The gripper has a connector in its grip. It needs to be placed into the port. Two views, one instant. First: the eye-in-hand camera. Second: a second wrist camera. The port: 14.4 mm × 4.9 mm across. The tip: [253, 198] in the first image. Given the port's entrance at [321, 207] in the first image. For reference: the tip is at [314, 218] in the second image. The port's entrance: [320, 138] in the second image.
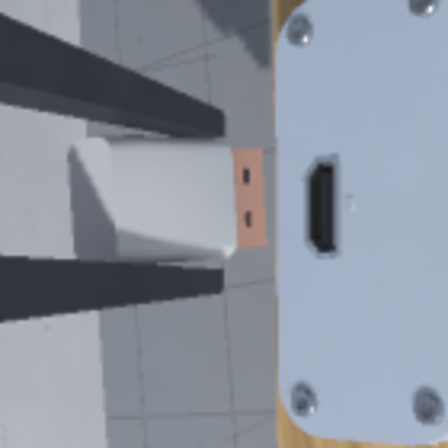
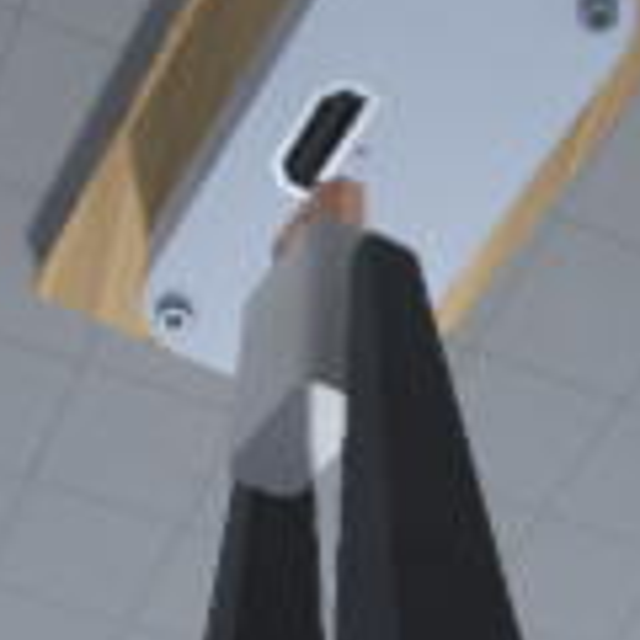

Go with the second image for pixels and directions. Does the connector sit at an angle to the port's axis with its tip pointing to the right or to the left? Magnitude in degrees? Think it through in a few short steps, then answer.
Tip at [314, 218]
30 mm back along its center line: [297, 424]
If it were straight, that would be at [313, 403]
The difference has a component of 16.1 px to the left
At about 10.79 px/mm, that's 16.1 / 10.79 = 1.5 mm
Its back end leans asin(1.5 / 30) = 3° that way, so its tip points to the right
Answer: right, 3°
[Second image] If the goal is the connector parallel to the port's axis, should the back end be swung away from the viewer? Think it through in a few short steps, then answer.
If it were straight, the connector would be seen about 34° from end-on
It's seen about 40° from end-on
Its back end leans 40 - 34 = 6° away from the viewer, so its tip points toward the viewer
Answer: no
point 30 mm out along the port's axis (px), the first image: [197, 189]
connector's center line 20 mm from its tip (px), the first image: [160, 200]
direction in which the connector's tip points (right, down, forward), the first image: [0.66, -0.09, 0.74]
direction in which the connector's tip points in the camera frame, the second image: [0.05, -0.67, 0.74]
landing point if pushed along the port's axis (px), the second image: [314, 136]
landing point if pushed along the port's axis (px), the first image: [318, 208]
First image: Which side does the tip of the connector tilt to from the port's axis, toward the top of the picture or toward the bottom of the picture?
up
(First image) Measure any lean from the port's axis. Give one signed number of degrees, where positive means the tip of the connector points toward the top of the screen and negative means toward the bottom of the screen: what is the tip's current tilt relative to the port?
6
